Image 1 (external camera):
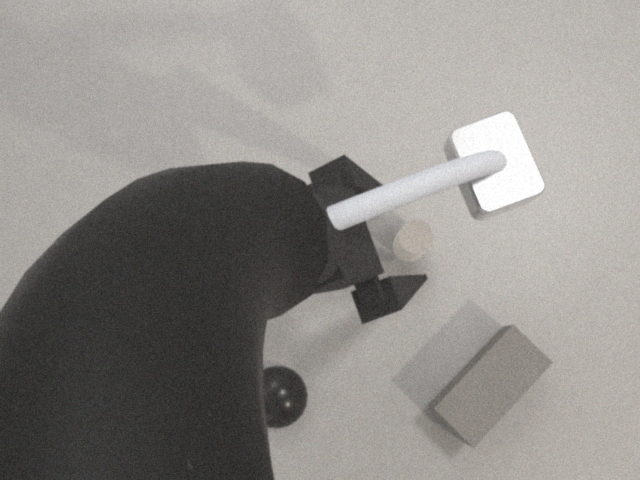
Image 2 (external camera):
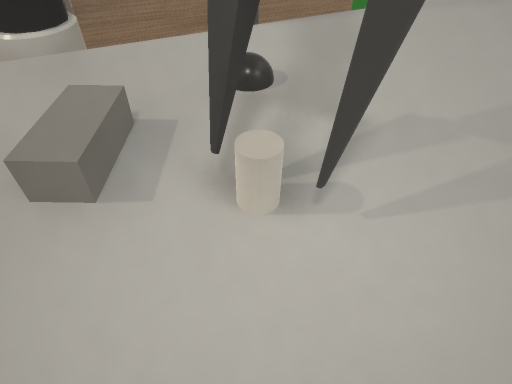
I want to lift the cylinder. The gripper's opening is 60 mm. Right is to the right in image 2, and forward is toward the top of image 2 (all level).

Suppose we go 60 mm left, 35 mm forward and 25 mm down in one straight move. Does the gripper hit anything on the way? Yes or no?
Yes
